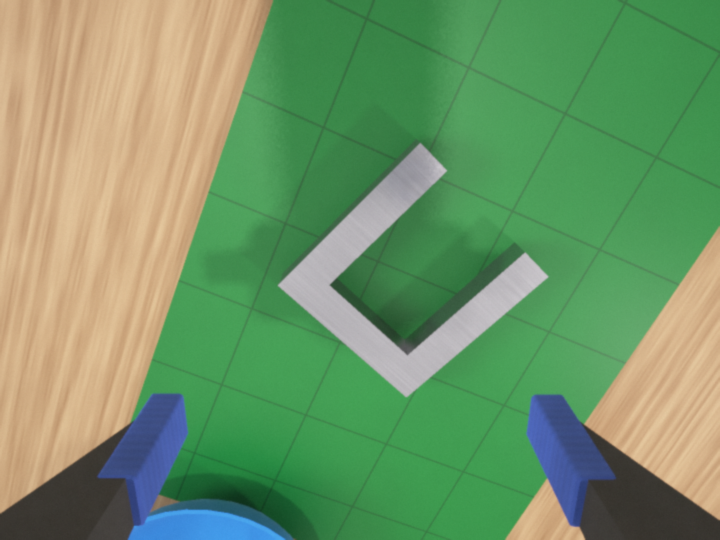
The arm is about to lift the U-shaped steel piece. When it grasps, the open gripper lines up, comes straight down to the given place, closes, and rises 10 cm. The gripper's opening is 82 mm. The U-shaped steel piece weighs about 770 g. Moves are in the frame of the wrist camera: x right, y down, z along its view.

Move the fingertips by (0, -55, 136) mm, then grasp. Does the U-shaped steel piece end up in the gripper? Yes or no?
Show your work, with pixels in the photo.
Open fingertips: (277, 229) and (441, 230)
Their height above the table: 25 mm
Way in: clear.
Between the pads: nothing. They close 6 mm short of it.
Answer: No
